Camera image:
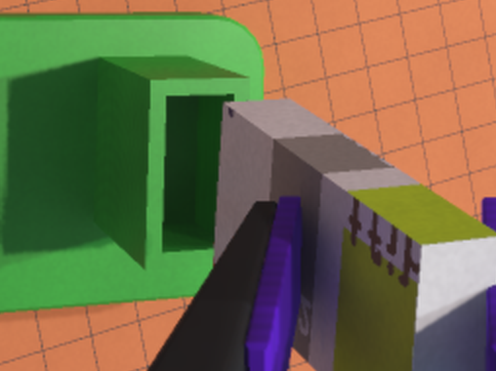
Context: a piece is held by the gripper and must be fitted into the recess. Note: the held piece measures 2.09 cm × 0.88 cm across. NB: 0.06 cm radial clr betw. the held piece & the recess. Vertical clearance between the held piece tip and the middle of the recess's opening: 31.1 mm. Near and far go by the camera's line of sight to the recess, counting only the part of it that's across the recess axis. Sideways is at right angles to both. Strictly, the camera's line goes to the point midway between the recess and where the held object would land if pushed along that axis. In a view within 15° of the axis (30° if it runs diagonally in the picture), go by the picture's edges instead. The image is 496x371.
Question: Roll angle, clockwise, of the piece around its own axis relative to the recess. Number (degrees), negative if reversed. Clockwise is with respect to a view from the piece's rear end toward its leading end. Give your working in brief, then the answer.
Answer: Across its leading end, its midline runs from [245, 263] to [256, 100]
Matched to the recess, that would run from [244, 263] to [257, 100]
So it's rolled about 1° counterclockwise
=> -1

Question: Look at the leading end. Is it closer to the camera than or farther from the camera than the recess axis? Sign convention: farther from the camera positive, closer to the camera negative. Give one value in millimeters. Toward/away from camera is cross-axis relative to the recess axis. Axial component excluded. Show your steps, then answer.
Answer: Leading end at [251, 182], recess at [198, 172]
Gap along the axis ≈ 31.1 mm
Pushed straight in, it lands at [186, 146]
Its miss has a component of 24.2 px closer to the camera
Scale that way ≈ 6.65 px/mm
Offset = 24.2 / 6.65 = 3.6 mm
=> -3.6

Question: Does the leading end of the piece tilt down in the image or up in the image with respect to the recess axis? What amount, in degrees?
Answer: 5° up

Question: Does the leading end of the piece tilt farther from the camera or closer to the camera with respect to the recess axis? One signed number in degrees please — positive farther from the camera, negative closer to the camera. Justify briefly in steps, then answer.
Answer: If it were straight, the piece would be seen about 20° from end-on
It's seen about 29° from end-on
Its rear end leans 29 - 20 = 9° farther from the camera, so its leading end points closer to the camera
=> -9
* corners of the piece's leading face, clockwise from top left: [223, 102], [289, 98], [278, 259], [212, 267]
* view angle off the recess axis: 18°
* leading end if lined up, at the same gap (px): [265, 212]
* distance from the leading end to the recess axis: 4.3 mm
